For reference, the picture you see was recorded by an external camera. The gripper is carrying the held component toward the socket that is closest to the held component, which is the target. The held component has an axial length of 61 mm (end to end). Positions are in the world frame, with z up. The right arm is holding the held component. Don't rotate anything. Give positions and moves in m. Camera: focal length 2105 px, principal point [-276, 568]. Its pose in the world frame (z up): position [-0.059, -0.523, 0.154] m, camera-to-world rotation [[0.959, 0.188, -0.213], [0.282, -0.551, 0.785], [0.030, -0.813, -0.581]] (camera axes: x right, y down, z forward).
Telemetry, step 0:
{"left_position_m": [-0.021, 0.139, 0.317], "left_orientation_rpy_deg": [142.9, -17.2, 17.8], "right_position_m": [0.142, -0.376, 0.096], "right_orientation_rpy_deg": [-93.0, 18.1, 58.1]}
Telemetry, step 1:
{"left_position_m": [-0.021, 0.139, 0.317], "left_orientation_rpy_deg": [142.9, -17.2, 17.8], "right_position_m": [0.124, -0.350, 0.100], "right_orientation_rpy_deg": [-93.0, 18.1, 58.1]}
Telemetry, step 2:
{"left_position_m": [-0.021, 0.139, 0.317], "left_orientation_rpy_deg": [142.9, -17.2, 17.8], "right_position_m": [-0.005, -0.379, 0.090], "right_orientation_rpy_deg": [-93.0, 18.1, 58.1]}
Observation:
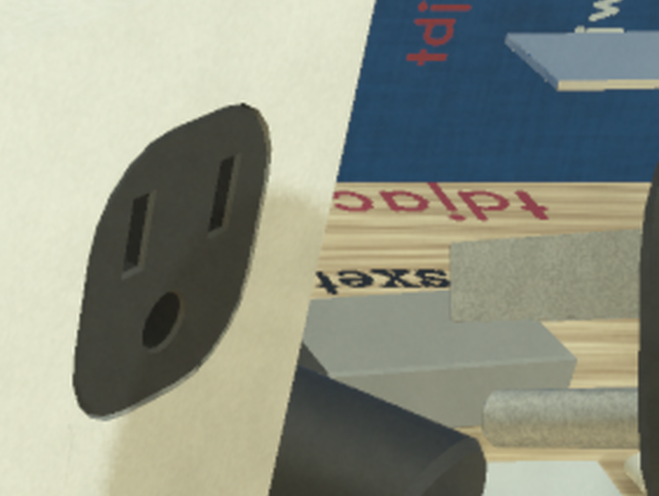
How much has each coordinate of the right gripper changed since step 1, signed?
[-0.129, -0.029, -0.010]

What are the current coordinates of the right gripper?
[-0.005, -0.379, 0.090]

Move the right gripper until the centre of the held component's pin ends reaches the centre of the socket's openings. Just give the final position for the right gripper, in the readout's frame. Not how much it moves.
[-0.032, -0.362, 0.084]

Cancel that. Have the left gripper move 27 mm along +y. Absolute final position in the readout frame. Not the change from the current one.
[-0.021, 0.166, 0.317]

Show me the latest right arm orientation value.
[-93.0, 18.1, 58.1]
